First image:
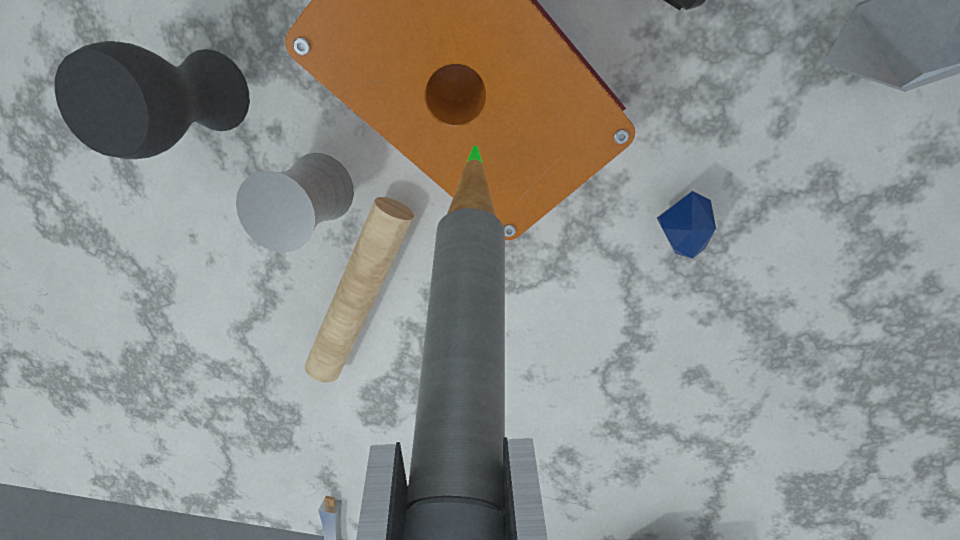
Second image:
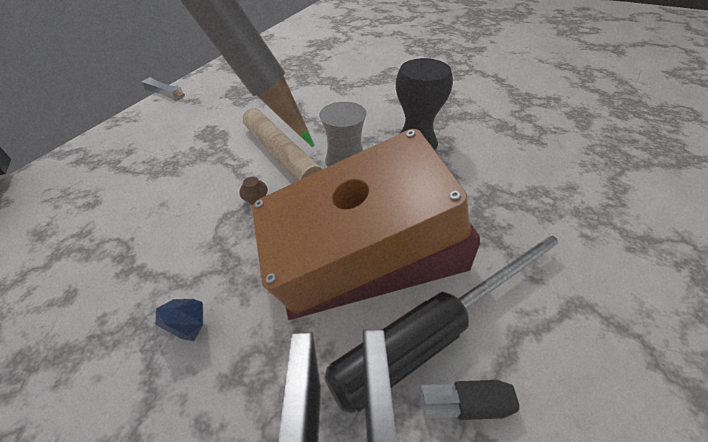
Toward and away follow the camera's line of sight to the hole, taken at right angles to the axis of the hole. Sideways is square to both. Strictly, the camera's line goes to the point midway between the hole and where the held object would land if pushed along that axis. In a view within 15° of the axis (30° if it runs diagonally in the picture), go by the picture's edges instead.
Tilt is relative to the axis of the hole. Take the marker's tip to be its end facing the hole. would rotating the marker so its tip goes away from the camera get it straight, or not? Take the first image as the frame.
yes

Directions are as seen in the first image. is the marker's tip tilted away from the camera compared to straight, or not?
no

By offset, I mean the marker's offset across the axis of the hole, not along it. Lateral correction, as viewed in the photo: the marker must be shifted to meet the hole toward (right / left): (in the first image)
Left

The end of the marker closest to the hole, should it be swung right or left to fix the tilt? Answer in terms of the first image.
It should be swung left.

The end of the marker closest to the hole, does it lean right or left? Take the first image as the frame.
It leans right.

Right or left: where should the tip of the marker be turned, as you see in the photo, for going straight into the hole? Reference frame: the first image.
left

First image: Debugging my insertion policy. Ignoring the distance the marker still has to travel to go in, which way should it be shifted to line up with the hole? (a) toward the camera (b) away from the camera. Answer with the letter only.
a

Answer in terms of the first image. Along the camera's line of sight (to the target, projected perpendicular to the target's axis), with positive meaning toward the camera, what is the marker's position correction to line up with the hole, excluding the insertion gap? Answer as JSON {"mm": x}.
{"mm": 3}

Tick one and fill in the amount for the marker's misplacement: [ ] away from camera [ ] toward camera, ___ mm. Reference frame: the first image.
Away from camera, 3 mm
